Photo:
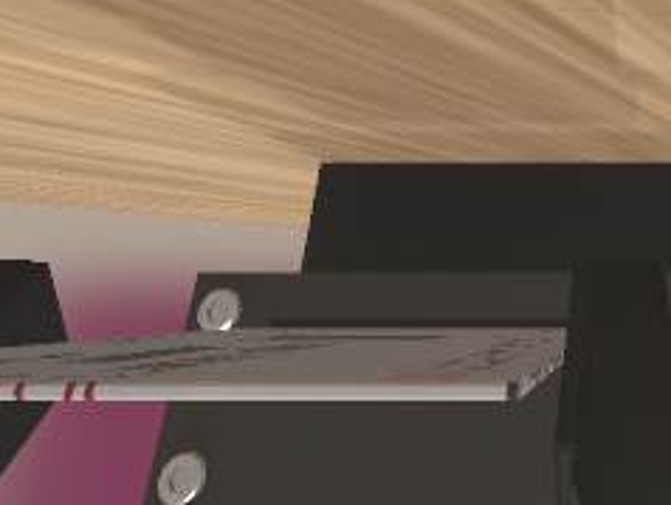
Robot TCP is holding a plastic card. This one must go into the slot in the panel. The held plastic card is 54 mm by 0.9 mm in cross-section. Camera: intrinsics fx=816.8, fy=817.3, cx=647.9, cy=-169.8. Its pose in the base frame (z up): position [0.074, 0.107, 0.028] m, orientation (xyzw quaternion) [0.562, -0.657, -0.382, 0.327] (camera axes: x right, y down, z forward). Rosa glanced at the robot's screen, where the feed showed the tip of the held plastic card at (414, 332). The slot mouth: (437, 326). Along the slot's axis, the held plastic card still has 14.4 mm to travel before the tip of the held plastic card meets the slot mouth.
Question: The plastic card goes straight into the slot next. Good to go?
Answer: Yes. It's lined up and straight, so slide it straight in.
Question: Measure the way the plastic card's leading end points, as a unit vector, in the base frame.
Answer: [-0.99, 0.16, 0.00]
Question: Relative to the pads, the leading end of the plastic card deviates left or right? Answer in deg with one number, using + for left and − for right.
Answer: +0.2
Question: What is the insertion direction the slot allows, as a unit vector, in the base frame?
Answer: [-0.99, 0.15, 0.00]
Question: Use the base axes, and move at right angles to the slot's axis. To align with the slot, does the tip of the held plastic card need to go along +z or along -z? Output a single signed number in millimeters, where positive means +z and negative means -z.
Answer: -0.3
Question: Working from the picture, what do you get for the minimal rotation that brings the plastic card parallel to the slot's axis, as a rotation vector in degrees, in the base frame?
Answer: [0, 0, 0]
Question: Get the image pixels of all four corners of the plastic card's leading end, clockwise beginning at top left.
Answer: (243, 328), (586, 328), (586, 335), (241, 335)
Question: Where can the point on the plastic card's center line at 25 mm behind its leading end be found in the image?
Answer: (364, 340)
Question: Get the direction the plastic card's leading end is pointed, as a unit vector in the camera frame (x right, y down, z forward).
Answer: [0.00, 0.49, 0.87]
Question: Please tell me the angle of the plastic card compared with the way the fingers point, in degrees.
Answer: 46.2
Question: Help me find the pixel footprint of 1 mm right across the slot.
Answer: 6.1
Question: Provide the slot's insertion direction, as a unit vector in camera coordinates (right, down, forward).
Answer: [0.00, 0.49, 0.87]
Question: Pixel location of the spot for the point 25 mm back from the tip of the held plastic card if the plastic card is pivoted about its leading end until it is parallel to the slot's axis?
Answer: (363, 340)
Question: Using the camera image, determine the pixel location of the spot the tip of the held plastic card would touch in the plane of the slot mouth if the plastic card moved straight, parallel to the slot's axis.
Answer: (436, 328)
